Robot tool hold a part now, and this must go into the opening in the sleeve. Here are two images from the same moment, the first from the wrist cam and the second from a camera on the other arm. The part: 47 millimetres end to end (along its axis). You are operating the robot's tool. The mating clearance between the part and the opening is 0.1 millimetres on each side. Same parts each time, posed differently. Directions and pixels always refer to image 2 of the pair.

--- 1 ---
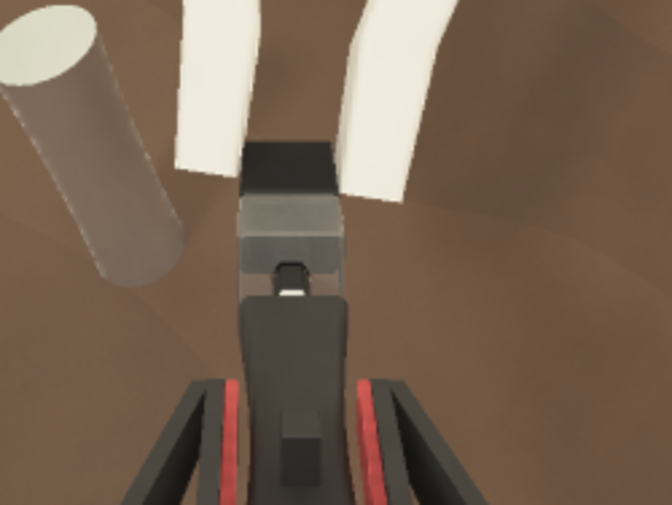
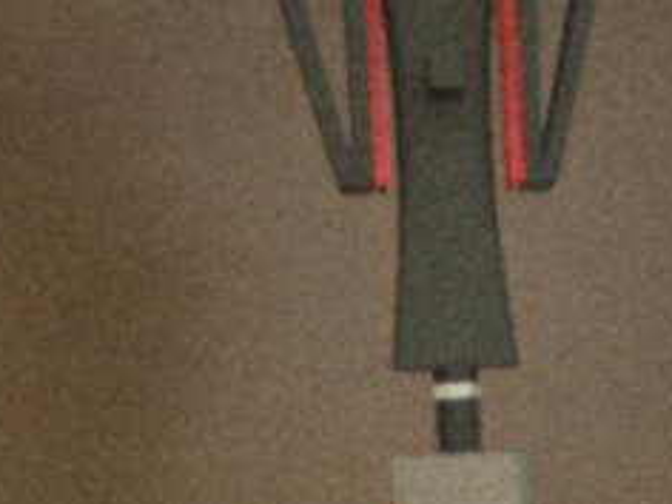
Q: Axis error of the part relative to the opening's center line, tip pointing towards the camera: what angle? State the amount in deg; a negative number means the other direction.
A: 0
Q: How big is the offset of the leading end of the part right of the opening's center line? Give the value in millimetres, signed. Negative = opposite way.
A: 0.0
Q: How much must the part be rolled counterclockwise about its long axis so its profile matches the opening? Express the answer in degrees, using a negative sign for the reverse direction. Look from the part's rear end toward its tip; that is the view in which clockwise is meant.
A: 0
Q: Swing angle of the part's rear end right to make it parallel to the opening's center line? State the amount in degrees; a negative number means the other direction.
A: 0
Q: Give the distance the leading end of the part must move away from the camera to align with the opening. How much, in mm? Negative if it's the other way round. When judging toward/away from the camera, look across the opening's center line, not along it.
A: 0.0
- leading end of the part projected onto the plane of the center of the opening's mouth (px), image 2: (459, 453)
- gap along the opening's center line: 0.2 mm

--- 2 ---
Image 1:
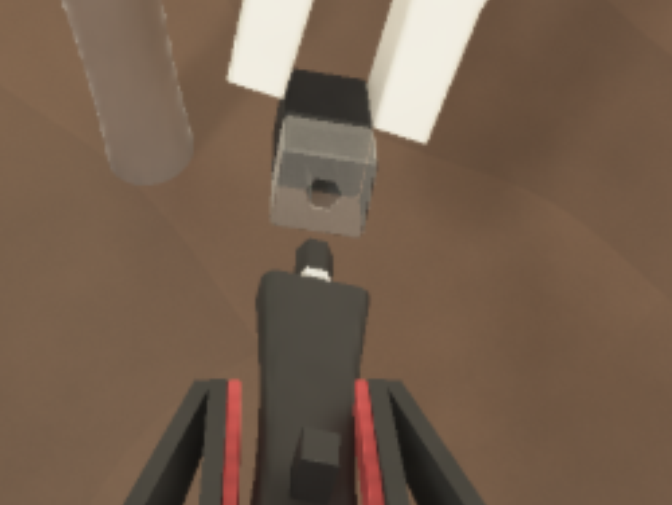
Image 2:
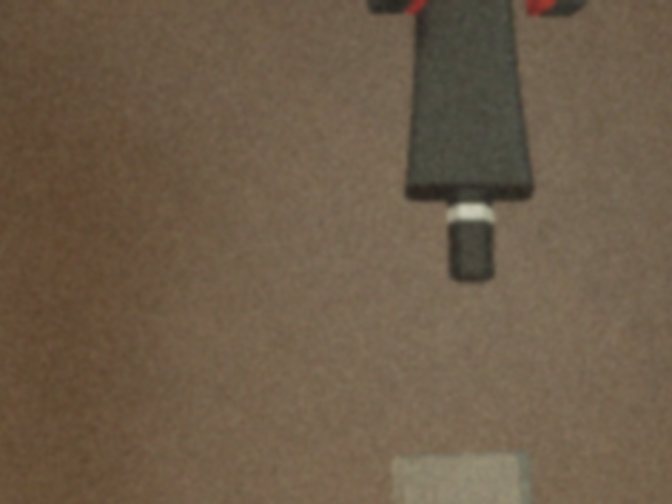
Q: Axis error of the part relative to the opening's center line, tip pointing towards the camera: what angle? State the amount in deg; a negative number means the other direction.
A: +6
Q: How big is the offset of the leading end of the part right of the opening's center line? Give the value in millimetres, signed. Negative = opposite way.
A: +1.9
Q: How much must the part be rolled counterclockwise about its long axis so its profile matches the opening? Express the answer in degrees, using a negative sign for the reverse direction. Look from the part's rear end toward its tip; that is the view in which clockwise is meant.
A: +2
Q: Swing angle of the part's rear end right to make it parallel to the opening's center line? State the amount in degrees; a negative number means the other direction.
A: -1
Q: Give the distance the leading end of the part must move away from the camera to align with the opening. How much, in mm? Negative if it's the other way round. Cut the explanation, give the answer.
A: +1.8
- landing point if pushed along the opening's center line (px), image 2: (480, 452)
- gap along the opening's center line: 15.1 mm
